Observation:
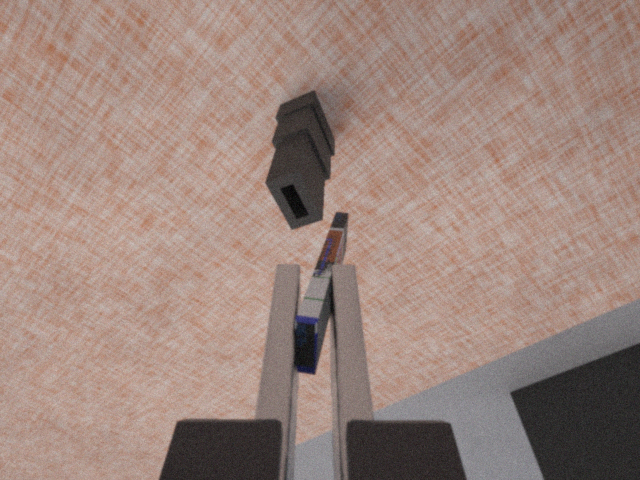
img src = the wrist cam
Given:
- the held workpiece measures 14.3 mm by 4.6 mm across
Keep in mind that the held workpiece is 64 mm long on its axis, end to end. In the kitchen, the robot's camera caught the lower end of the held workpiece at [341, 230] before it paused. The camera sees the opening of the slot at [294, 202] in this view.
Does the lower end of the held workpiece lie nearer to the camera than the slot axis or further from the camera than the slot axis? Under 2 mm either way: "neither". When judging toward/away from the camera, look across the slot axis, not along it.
neither
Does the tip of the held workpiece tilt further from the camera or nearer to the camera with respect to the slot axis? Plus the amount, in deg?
Further, 12 degrees
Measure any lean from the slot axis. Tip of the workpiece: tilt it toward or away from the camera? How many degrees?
Toward, 12°
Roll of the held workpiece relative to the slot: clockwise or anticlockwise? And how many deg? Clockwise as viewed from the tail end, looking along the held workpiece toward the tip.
Clockwise, 23 degrees
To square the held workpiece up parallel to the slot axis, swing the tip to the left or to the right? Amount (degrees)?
Left, 9 degrees
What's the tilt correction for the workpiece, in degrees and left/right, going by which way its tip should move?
9° left
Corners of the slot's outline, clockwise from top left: [279, 188], [293, 183], [309, 215], [296, 219]
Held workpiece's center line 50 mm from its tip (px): [317, 309]
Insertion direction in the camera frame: [0.04, -0.61, 0.79]
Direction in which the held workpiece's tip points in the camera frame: [0.17, -0.42, 0.89]
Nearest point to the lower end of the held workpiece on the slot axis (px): [291, 223]
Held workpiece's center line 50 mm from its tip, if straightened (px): [343, 342]
